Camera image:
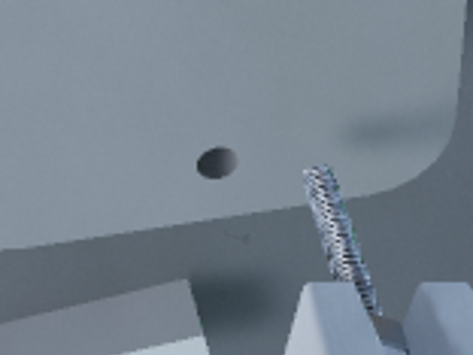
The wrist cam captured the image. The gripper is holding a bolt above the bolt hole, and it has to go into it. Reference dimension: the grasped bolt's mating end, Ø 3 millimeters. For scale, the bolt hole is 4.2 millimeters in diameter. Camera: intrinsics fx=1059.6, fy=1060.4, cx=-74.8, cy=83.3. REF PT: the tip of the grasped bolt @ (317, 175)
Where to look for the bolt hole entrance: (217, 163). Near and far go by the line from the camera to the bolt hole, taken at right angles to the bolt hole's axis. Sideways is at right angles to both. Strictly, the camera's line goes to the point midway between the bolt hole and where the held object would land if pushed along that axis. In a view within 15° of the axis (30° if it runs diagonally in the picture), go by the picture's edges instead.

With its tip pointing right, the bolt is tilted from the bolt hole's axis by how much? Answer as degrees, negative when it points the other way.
+5
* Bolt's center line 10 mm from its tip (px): (342, 250)
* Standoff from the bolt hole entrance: 5.1 mm
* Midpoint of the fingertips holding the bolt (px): (373, 323)
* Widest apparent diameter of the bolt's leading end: 32 px
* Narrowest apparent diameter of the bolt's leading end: 22 px
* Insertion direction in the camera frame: [0.00, -0.57, 0.82]
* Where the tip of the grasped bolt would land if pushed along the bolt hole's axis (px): (302, 142)
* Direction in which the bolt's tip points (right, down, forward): [0.07, -0.61, 0.79]
